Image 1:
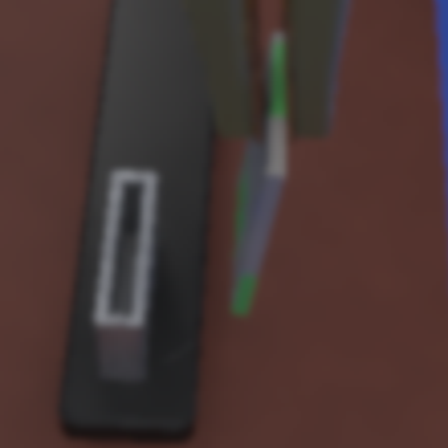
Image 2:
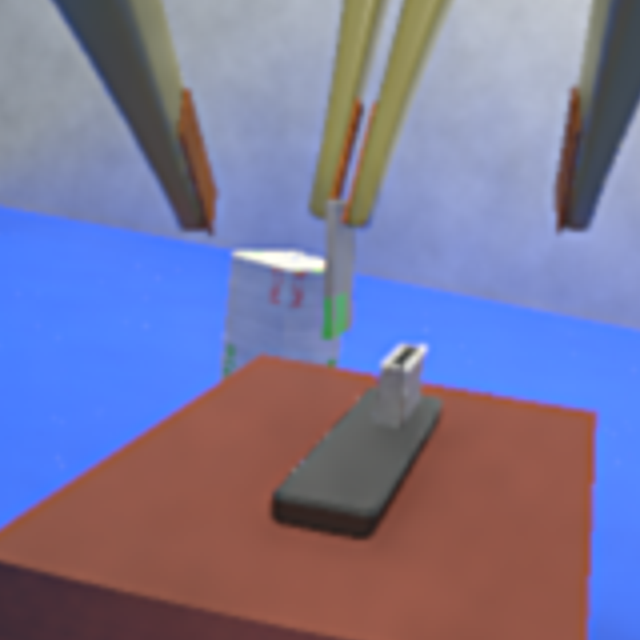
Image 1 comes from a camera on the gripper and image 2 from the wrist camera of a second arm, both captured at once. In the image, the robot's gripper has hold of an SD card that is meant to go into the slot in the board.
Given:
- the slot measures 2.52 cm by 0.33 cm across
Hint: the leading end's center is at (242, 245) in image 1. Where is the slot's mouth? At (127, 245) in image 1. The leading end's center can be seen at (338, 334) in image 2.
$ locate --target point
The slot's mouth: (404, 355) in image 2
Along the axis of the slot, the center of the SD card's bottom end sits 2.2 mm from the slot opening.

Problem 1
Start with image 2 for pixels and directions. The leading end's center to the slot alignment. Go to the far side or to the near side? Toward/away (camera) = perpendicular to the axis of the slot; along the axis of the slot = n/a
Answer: near side

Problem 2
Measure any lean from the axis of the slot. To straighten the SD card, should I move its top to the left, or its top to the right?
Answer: Top to the right

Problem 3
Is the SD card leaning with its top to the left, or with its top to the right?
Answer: Top to the left

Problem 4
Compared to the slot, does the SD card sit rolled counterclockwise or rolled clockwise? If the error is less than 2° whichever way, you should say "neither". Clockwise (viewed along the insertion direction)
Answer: neither

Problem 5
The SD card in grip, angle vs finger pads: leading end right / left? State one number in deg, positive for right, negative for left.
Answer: 11
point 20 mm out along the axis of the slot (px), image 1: (123, 151)
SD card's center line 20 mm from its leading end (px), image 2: (340, 251)
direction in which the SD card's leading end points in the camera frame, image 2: [-0.04, 0.99, 0.13]
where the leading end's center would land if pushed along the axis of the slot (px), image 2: (337, 343)
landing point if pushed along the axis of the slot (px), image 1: (241, 255)
